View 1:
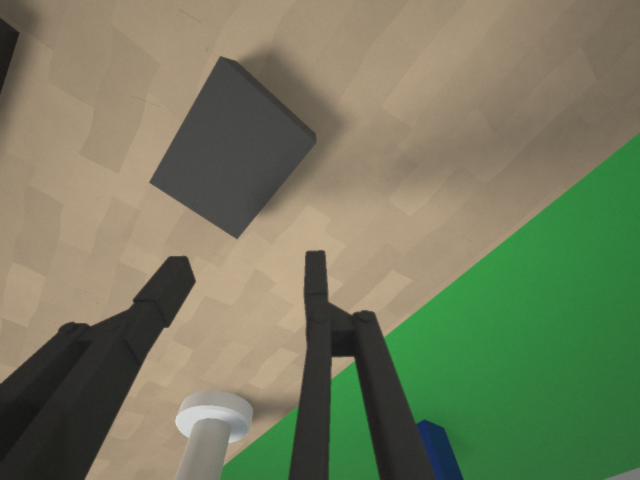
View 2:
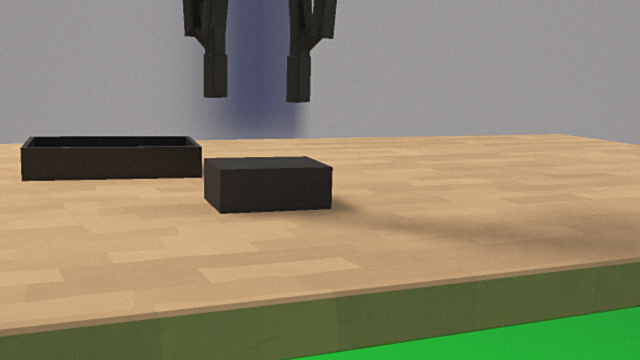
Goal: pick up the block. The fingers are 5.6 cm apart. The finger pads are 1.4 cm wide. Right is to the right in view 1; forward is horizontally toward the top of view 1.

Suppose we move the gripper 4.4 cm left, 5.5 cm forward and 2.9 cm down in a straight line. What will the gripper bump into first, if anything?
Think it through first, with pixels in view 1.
Path of the gripper's tip: (249, 266) to (154, 138)
Height above the table: 7.9 cm to 5.0 cm
Nothing is in the way.
Answer: Nothing
